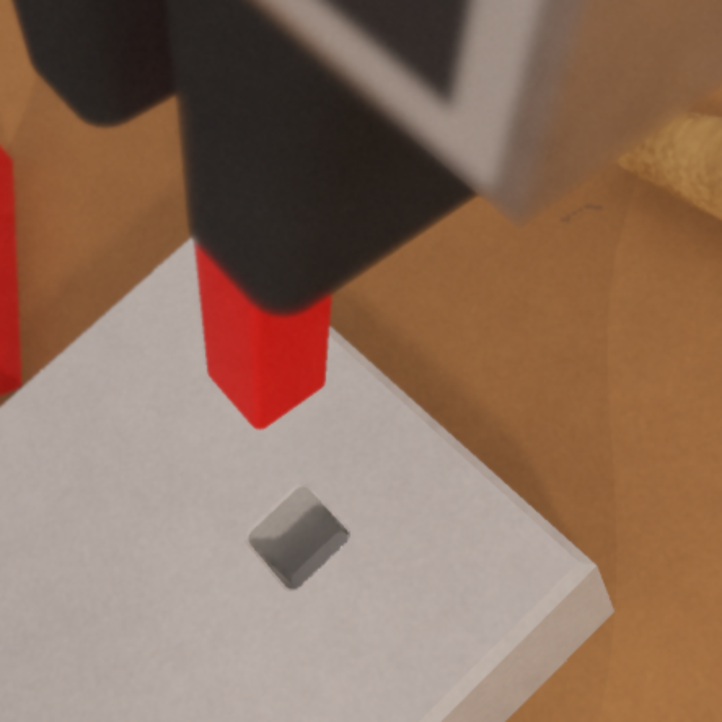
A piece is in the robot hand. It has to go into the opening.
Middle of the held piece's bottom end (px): [266, 377]
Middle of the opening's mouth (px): [296, 535]
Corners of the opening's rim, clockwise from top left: [243, 536], [302, 481], [351, 534], [290, 592]
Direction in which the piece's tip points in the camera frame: [0.01, 0.57, 0.82]
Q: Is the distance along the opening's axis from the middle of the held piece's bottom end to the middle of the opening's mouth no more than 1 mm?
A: No
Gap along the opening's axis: 20 mm
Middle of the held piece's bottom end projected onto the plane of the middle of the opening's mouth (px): [342, 476]
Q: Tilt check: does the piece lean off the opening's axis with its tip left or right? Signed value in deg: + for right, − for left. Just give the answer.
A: -20
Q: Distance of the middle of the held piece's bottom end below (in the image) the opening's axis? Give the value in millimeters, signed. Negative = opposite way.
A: -5
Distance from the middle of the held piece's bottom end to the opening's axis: 7 mm
